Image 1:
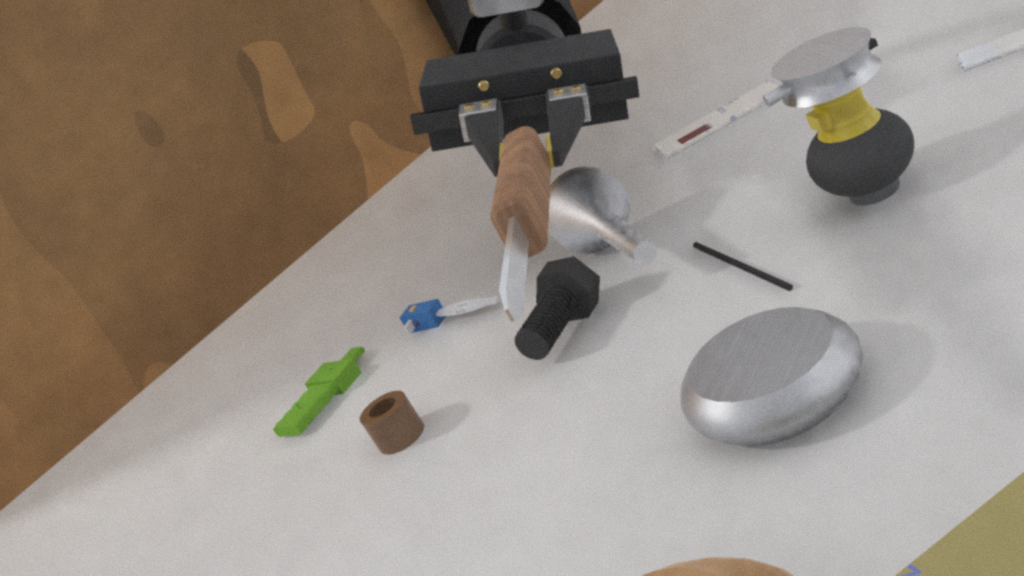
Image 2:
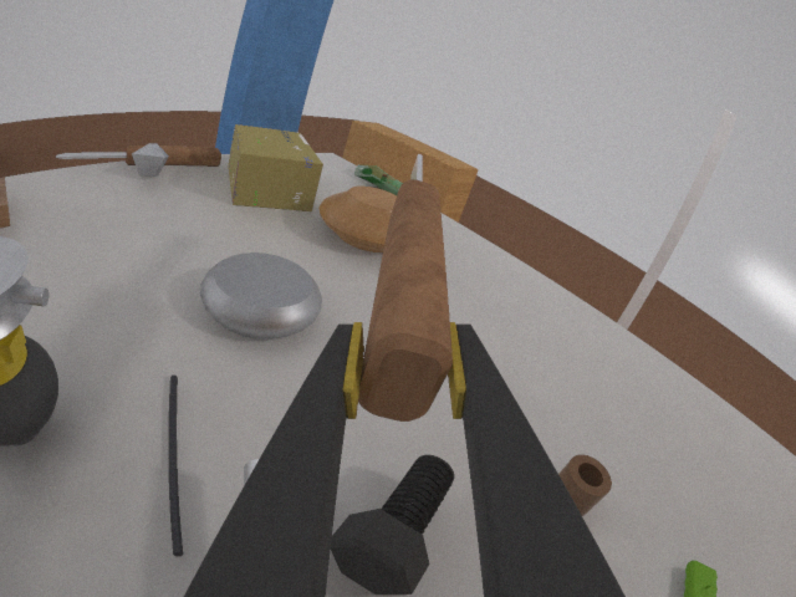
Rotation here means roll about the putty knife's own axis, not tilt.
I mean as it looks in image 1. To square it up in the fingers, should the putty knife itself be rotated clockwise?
yes
